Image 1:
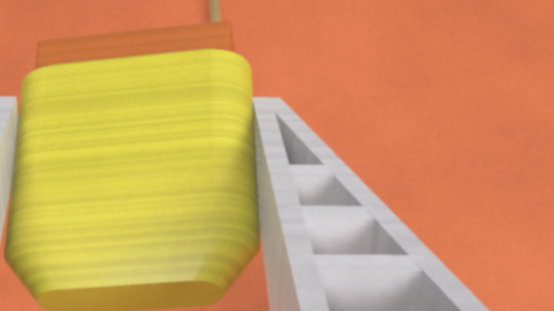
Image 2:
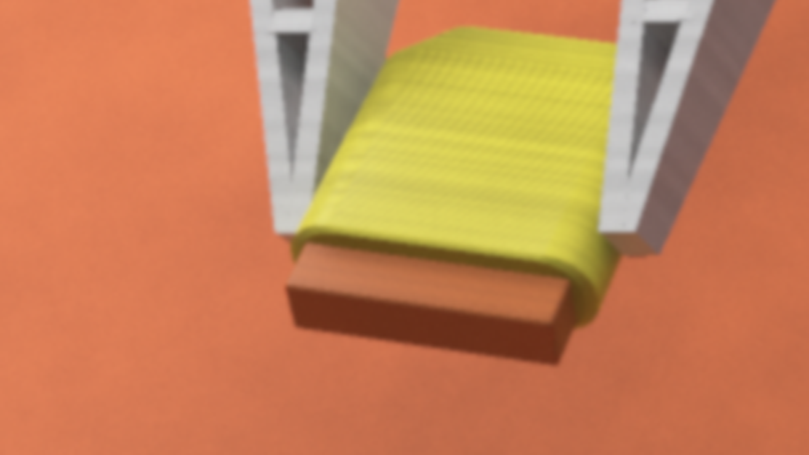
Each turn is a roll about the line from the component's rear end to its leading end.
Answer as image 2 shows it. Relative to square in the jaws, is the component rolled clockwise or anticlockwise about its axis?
clockwise
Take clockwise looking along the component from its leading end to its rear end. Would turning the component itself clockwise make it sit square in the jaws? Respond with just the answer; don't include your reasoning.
no
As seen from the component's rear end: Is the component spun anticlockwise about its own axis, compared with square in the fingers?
yes
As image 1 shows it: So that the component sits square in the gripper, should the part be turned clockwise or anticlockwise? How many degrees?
clockwise, 10°
